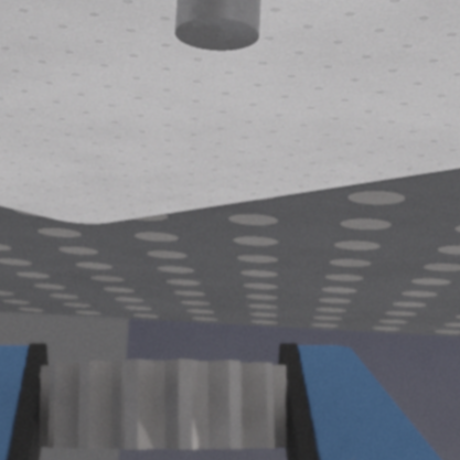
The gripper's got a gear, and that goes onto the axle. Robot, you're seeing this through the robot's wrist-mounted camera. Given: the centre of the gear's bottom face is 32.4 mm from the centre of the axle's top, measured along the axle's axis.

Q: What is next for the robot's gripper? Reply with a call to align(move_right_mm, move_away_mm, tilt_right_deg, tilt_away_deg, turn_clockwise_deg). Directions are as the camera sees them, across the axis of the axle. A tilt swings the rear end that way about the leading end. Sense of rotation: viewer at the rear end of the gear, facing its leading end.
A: align(3.2, -1.8, -4, 0, 0)

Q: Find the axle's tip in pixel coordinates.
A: (216, 35)

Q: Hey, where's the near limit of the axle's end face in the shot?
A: (218, 17)

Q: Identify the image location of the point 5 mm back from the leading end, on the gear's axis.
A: (163, 422)

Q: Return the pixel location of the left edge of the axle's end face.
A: (174, 32)

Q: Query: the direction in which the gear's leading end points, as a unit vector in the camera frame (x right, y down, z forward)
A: [0.00, -0.97, 0.24]

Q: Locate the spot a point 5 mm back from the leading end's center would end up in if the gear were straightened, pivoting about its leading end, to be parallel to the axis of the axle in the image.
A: (159, 422)

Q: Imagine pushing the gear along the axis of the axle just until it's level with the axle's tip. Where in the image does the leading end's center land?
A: (184, 40)
